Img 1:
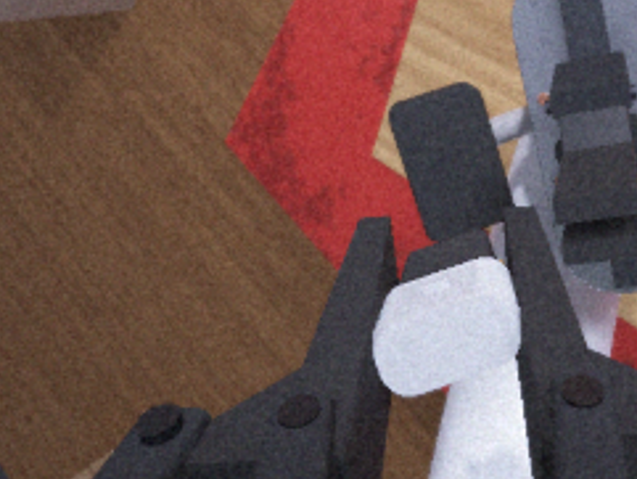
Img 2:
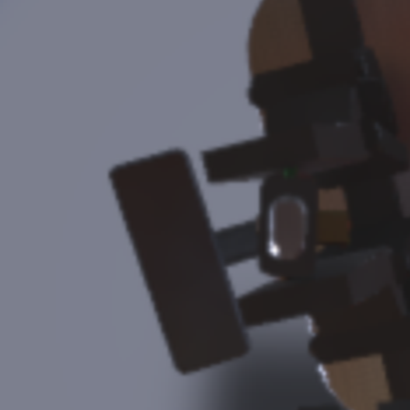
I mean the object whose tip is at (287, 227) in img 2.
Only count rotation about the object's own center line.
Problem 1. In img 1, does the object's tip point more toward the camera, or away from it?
Away
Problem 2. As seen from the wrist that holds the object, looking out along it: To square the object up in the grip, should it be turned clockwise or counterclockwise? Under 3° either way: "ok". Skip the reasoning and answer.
Clockwise
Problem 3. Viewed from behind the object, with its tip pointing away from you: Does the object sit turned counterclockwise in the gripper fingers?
Yes
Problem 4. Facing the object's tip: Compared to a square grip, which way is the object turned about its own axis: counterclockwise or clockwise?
Clockwise
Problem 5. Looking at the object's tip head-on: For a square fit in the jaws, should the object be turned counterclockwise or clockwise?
Counterclockwise
